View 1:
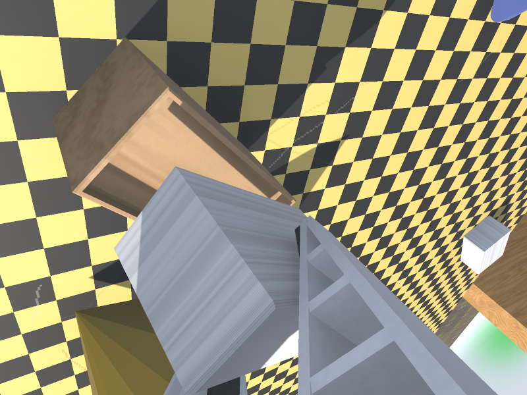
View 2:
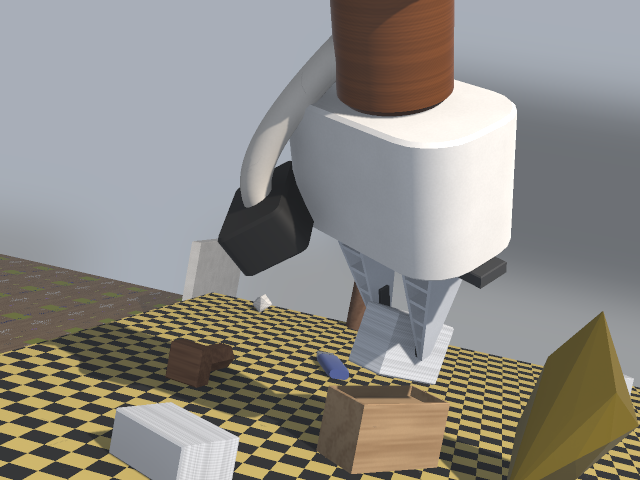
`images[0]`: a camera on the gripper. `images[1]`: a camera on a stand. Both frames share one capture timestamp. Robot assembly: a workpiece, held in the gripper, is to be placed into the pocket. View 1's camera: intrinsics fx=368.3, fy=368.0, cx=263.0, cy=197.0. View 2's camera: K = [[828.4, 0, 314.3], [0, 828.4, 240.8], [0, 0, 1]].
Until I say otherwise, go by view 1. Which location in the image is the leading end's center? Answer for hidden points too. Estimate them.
(223, 222)
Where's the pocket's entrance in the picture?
(208, 198)
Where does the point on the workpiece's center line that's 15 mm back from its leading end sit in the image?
(259, 271)
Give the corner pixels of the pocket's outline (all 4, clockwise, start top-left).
(169, 96), (292, 202), (232, 262), (82, 191)
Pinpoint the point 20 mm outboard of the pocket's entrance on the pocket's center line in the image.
(244, 251)
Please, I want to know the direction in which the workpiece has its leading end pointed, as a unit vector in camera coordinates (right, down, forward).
[-0.56, -0.65, 0.51]
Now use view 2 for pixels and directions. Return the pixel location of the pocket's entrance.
(390, 394)
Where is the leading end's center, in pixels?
(392, 373)
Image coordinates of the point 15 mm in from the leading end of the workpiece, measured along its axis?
(402, 344)
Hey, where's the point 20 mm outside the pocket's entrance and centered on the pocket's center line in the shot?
(397, 354)
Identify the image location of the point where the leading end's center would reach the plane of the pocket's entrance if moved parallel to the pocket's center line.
(388, 394)
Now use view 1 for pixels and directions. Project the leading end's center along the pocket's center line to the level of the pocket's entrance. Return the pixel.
(205, 196)
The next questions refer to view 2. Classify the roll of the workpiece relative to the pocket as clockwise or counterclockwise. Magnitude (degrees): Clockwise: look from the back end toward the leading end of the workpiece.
counterclockwise, 10 degrees
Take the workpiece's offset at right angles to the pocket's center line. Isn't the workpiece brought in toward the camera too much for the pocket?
Yes
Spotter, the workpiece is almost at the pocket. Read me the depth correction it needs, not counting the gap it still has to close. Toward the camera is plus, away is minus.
-0.8 mm
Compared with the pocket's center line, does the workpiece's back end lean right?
yes
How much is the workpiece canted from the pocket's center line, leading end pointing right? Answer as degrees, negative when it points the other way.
-8
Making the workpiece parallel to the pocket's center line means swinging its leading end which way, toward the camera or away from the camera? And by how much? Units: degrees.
away, 6 degrees
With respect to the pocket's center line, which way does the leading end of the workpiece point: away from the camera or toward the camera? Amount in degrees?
toward, 6 degrees
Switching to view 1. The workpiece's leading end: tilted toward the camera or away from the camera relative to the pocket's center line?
toward
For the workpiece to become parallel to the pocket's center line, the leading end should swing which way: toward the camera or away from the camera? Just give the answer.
away
